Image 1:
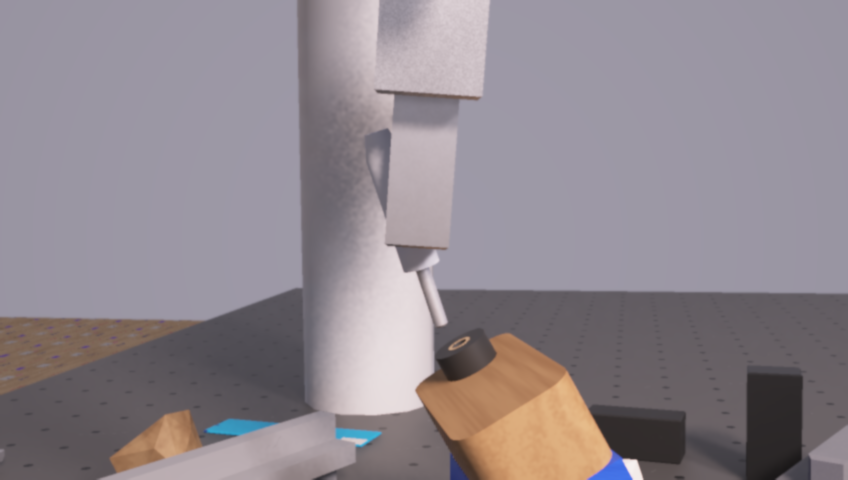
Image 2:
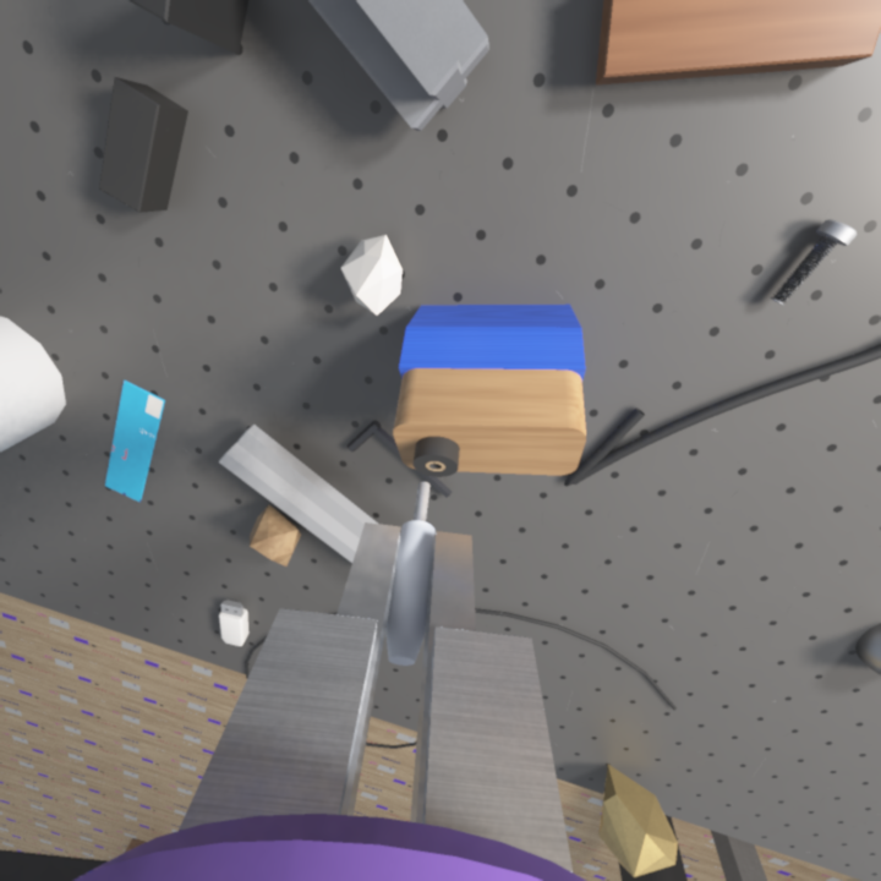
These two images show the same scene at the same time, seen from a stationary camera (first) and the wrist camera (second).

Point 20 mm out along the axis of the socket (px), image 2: [429, 521]
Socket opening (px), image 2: [435, 466]
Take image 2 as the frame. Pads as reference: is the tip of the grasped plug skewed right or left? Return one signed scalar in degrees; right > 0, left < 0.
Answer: 0
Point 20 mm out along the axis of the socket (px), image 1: [424, 282]
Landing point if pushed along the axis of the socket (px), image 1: [451, 344]
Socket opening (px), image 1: [459, 343]
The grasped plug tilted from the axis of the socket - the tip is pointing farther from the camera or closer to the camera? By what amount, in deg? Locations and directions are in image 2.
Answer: Farther, 11°
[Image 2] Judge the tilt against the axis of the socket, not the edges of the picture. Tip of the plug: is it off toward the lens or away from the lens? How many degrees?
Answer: Away from the lens, 11°
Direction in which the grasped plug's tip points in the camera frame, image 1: [0.31, 0.94, 0.15]
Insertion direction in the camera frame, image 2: [0.09, -0.85, 0.52]
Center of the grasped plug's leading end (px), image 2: [424, 483]
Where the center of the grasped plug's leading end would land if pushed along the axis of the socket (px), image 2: [426, 468]
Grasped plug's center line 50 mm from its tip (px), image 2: [405, 633]
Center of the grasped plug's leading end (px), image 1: [441, 325]
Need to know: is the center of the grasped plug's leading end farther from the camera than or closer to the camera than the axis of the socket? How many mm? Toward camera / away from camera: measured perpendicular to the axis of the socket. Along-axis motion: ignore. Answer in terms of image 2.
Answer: Farther, 2 mm
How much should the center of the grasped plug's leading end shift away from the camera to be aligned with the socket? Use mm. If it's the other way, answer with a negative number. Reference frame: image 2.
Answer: -2
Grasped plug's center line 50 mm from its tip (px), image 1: [384, 156]
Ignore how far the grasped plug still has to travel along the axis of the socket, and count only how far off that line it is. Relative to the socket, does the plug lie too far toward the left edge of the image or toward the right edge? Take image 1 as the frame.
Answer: It lies too far toward the left edge.
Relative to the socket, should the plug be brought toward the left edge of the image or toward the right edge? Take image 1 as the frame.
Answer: It should be brought toward the right edge.
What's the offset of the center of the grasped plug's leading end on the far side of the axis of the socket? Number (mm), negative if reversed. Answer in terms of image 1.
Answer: 3
